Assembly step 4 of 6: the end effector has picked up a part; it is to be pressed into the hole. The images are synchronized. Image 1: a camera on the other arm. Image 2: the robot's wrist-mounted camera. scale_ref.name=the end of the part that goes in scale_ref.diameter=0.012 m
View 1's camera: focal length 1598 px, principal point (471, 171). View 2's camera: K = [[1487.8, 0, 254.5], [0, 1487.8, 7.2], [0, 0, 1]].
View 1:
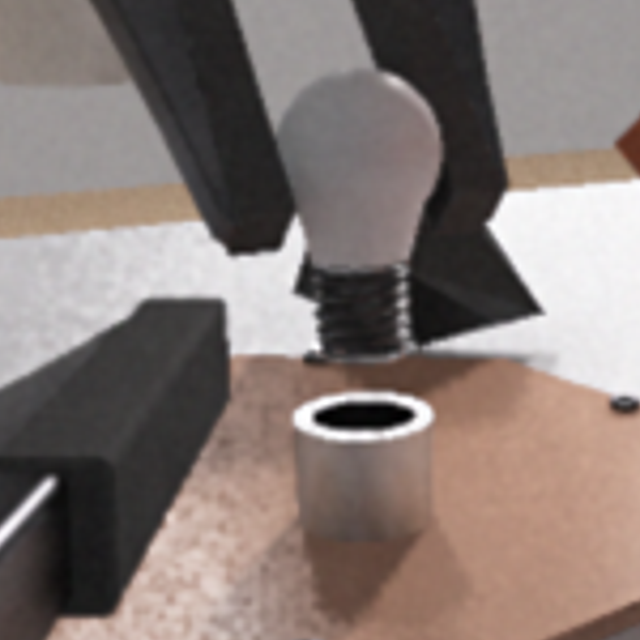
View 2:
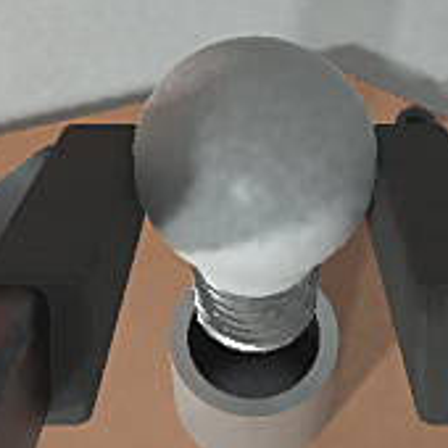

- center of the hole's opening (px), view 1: (363, 415)
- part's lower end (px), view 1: (361, 351)
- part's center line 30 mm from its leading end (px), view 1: (356, 108)
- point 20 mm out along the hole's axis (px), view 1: (360, 257)
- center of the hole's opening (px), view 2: (253, 335)
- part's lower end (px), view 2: (255, 297)
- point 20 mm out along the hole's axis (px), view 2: (253, 237)
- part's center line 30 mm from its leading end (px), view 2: (255, 123)
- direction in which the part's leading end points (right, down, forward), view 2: [0.00, 0.61, 0.79]
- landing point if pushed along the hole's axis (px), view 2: (255, 335)
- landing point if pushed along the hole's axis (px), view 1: (362, 416)
